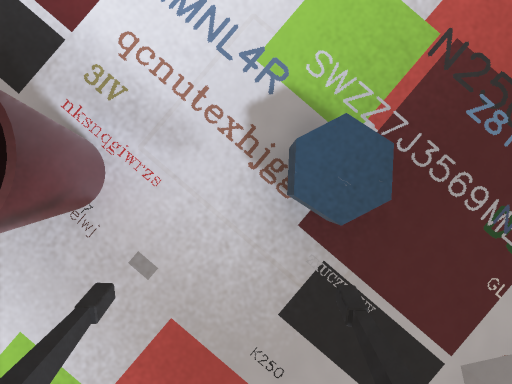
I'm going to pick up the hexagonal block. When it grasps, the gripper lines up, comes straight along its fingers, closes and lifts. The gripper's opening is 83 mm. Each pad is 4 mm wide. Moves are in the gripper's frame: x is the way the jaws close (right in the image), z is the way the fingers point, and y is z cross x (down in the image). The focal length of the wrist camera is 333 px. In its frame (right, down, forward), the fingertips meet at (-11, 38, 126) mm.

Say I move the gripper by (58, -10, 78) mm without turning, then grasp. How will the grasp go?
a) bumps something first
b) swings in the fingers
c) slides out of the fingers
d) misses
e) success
c
